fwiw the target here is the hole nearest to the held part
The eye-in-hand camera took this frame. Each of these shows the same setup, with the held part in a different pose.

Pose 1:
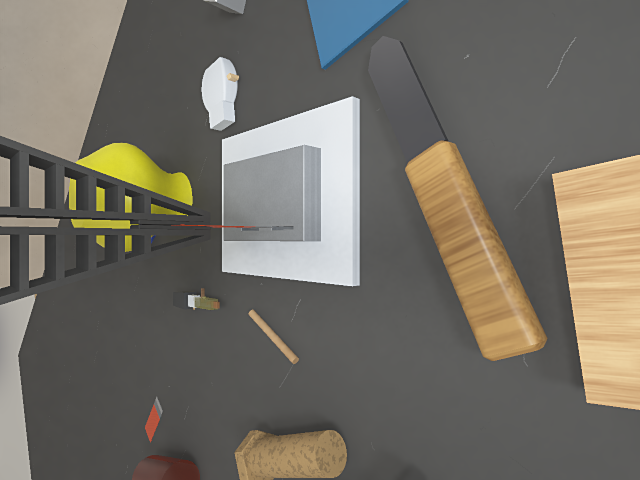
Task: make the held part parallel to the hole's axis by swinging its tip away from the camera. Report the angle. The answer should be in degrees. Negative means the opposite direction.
0
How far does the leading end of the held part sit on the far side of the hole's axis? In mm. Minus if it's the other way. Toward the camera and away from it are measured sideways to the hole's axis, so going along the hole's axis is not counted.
0.0
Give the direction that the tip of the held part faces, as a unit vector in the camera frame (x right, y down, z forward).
[0.71, 0.00, 0.70]
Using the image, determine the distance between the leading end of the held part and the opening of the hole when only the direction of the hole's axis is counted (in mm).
11.0 mm

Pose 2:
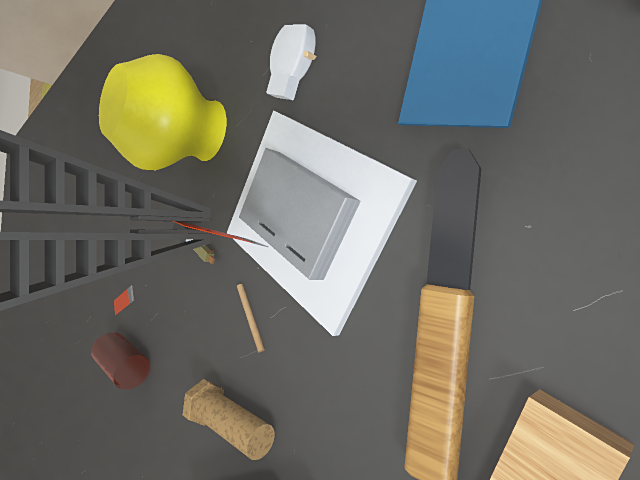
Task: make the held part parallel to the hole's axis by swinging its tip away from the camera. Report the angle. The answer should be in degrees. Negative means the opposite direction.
-3
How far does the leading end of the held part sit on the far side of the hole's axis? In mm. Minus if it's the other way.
2.1
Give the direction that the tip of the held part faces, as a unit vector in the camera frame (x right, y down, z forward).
[0.62, 0.20, 0.76]
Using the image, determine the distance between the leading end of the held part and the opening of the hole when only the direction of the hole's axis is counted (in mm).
22.1 mm

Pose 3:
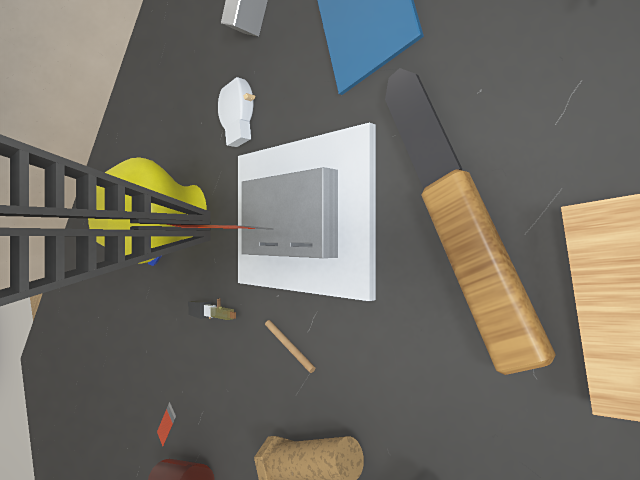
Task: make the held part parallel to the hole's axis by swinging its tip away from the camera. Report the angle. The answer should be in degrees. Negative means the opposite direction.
0
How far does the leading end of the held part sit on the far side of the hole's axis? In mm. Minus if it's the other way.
-0.9
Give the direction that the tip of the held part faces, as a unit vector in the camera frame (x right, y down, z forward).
[0.70, 0.00, 0.71]
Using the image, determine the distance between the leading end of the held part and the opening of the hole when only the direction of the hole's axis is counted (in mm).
24.8 mm

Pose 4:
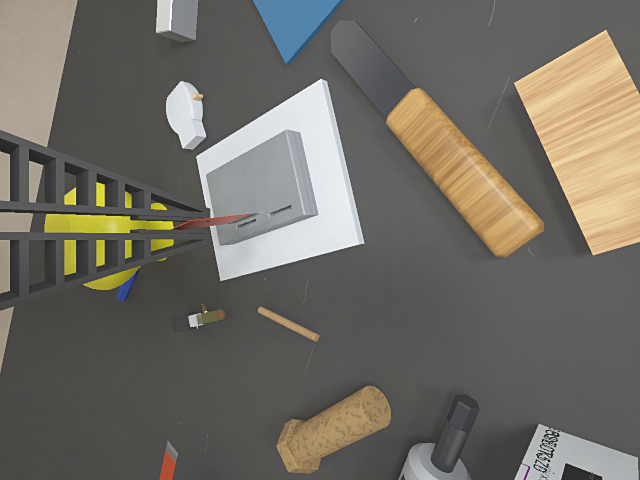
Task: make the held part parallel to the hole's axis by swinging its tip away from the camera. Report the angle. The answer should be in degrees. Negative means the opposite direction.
-7
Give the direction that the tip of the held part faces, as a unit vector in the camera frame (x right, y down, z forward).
[0.51, -0.12, 0.85]
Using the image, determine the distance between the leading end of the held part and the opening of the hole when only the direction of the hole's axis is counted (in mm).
18.8 mm

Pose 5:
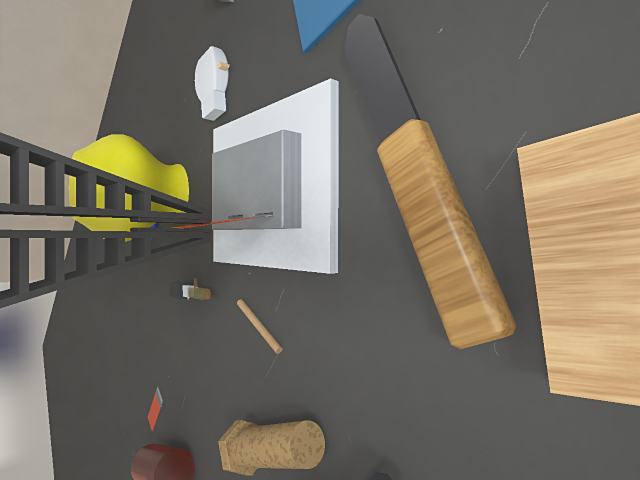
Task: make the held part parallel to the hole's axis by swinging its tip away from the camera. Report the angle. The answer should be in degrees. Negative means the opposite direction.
-5
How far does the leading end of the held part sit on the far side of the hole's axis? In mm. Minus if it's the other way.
-4.0
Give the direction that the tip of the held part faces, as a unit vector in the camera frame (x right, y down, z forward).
[0.69, -0.15, 0.71]
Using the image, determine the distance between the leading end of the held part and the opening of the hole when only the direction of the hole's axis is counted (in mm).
2.9 mm
